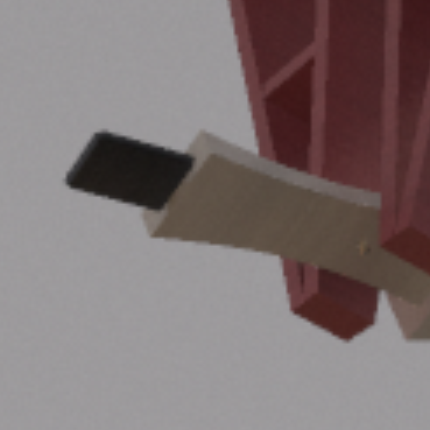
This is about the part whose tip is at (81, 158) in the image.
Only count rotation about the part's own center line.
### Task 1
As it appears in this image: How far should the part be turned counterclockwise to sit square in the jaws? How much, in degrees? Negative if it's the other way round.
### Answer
-17

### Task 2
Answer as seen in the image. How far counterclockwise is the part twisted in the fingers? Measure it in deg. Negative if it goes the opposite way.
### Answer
+17

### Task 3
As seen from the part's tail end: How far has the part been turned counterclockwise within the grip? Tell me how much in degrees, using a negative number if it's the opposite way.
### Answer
-17
